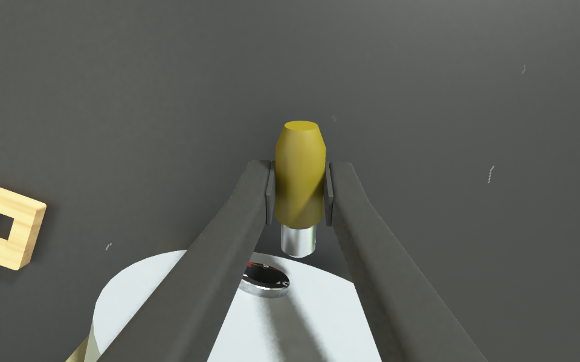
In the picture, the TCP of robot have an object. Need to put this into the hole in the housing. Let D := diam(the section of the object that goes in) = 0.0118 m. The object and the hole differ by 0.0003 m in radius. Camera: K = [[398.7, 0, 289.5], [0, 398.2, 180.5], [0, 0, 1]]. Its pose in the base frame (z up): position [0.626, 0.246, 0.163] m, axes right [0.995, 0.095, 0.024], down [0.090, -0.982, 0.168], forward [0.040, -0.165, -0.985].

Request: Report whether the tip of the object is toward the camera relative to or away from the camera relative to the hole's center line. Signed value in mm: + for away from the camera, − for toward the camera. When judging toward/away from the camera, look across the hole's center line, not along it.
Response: 8.2
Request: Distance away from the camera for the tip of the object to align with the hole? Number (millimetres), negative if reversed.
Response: -8.2
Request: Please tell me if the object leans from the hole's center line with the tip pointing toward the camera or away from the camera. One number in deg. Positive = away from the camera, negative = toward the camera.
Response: 17
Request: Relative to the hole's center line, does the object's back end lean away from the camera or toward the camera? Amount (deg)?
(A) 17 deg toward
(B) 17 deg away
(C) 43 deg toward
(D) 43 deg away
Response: A
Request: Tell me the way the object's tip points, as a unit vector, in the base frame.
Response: [0.09, -0.96, -0.26]
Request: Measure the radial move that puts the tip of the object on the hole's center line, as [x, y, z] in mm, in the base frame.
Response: [-10.1, 1.7, 7.2]
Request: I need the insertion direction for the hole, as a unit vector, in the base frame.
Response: [-0.16, -0.99, 0.00]
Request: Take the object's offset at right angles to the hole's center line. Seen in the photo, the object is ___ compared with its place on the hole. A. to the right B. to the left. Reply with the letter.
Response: A
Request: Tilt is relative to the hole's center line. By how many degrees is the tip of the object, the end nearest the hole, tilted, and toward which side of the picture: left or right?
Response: 12° to the right
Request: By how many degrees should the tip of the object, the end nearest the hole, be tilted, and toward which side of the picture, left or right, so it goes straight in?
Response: 12° to the left
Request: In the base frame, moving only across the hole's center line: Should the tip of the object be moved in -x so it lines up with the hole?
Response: Yes
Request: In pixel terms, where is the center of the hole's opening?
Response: (262, 274)
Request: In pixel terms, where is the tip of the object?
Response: (298, 250)
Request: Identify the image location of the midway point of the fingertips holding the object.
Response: (299, 174)
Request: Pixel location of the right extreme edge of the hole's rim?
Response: (280, 279)
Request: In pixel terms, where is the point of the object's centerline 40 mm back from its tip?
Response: (300, 141)
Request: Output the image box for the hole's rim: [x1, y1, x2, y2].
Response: [244, 266, 280, 283]
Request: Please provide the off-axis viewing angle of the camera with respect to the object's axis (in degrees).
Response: 55 deg
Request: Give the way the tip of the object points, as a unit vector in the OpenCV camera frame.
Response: [-0.01, 0.91, 0.42]
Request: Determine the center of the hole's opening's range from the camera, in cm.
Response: 13.5 cm
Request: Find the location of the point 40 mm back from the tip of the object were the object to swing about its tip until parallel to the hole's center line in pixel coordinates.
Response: (329, 138)
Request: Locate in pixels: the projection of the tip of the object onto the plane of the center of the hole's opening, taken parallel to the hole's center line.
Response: (291, 273)
